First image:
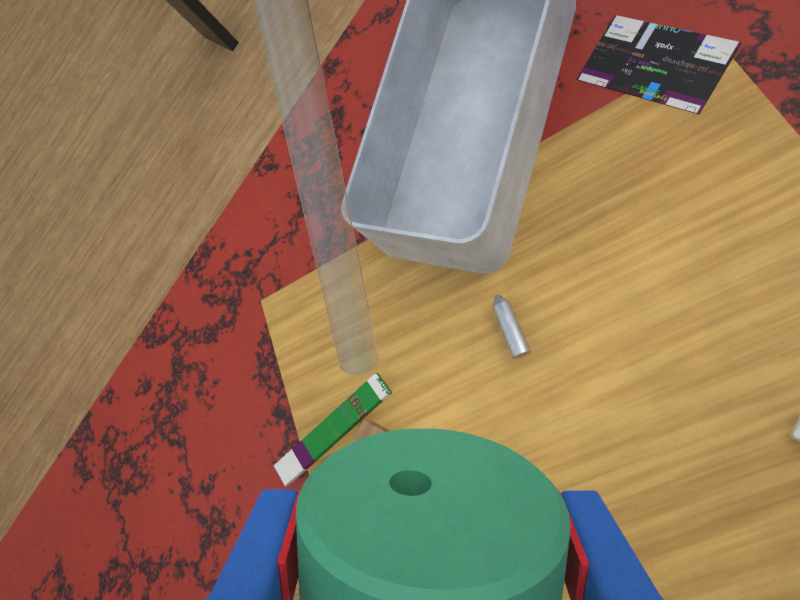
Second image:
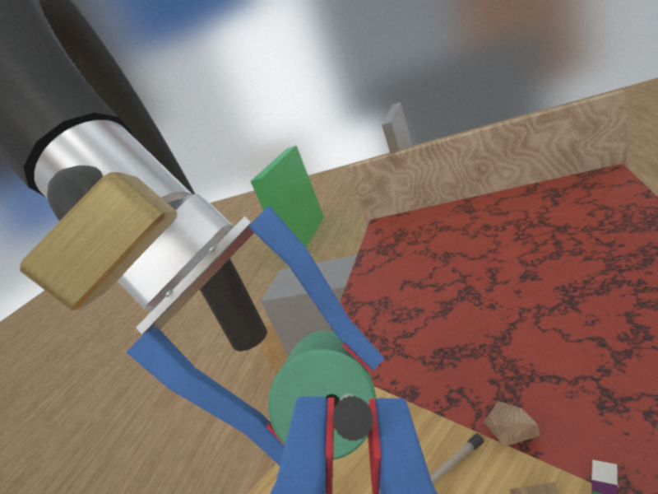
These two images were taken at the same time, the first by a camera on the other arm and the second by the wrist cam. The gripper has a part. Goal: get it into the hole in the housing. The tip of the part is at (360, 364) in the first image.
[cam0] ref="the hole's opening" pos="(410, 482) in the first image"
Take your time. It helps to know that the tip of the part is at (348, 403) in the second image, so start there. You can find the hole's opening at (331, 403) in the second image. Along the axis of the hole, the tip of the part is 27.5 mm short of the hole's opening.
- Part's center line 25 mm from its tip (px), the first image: (335, 253)
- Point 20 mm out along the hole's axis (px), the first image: (412, 400)
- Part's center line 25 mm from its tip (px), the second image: (349, 405)
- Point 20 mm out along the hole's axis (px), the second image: (331, 415)
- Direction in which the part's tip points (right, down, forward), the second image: [0.03, 0.31, 0.95]
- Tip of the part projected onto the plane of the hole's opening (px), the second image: (347, 388)
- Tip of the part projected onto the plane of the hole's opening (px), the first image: (360, 480)
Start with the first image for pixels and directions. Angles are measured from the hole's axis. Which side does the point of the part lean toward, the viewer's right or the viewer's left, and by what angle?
The viewer's right, 9.9°
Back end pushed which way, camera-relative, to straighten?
Away from the camera.
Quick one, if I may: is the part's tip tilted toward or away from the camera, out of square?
Away
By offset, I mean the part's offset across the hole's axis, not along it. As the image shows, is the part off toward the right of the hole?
No
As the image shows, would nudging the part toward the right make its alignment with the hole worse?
No
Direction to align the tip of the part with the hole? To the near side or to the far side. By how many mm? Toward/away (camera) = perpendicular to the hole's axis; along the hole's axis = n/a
1 mm to the near side
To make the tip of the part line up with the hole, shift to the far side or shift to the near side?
Near side
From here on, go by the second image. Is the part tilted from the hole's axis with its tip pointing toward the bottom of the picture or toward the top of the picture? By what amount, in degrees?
13.7° down
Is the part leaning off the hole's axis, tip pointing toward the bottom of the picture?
Yes
